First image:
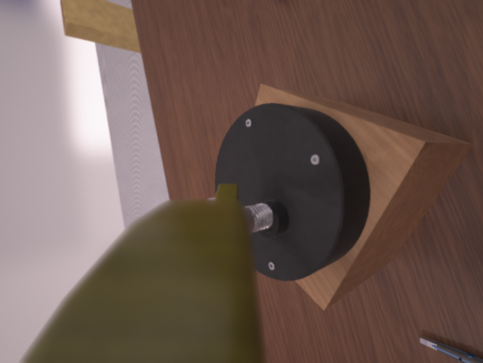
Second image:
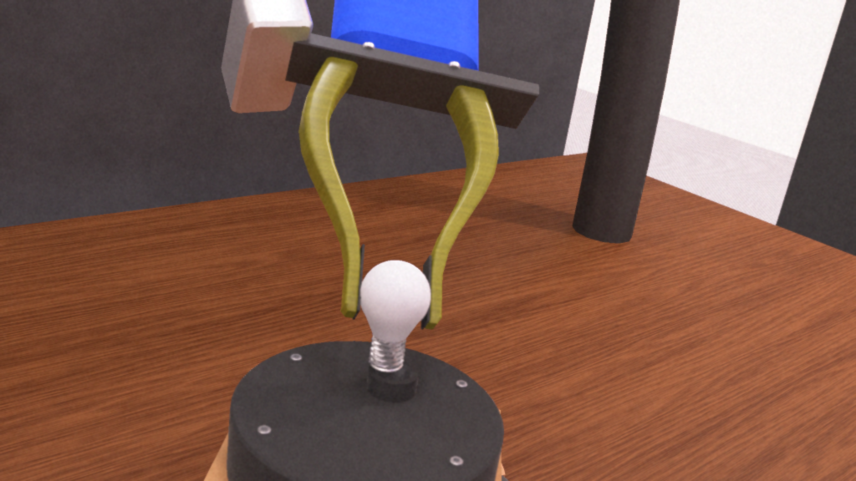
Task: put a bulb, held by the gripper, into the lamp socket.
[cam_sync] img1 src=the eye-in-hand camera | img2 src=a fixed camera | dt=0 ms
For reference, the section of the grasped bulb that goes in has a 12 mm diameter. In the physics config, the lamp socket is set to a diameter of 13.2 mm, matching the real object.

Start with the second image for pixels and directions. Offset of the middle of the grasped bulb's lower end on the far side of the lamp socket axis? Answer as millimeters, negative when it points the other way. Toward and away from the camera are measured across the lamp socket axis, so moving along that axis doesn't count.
1

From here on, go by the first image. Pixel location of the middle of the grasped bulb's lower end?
(264, 215)

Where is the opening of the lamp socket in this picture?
(265, 219)

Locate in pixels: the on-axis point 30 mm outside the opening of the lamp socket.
(212, 233)

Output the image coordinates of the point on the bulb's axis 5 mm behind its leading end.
(256, 217)

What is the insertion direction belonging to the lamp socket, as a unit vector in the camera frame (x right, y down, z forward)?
[0.78, -0.09, 0.62]

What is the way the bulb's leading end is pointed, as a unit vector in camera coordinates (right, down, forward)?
[0.78, -0.09, 0.62]

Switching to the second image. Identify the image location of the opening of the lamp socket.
(393, 370)

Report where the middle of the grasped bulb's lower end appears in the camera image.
(385, 363)

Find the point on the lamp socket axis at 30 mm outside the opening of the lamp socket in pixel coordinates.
(405, 292)

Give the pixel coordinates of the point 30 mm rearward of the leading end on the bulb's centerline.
(396, 285)

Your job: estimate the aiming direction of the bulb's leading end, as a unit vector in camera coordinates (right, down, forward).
[-0.14, 0.92, 0.37]

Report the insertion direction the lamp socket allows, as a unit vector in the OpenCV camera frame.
[-0.14, 0.92, 0.37]

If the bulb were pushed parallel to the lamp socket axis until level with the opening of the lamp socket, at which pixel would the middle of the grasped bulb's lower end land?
(385, 368)

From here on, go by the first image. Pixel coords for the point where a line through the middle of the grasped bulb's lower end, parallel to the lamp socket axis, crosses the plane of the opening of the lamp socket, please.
(267, 214)
